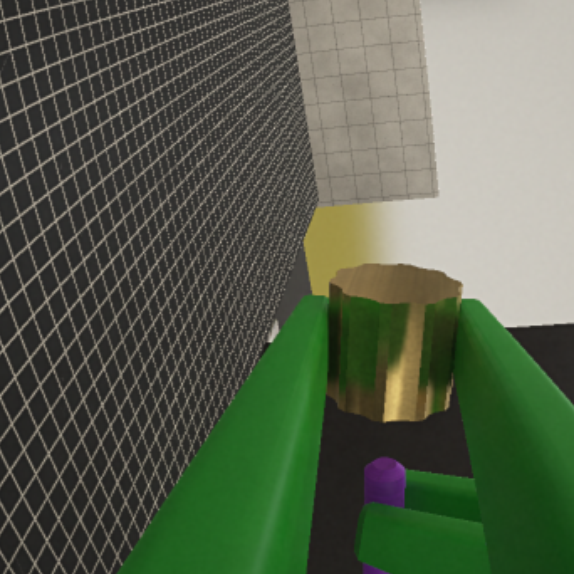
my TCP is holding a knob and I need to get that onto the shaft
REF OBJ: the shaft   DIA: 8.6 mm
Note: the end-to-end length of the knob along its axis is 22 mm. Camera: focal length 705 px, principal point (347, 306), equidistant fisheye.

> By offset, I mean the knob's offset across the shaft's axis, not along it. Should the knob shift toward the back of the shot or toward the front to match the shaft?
Toward the back
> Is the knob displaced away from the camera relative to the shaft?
No
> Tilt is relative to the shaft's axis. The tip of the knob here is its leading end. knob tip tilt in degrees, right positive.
-3
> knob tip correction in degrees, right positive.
3
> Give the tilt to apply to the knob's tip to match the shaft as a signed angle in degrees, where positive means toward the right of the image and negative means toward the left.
+3°
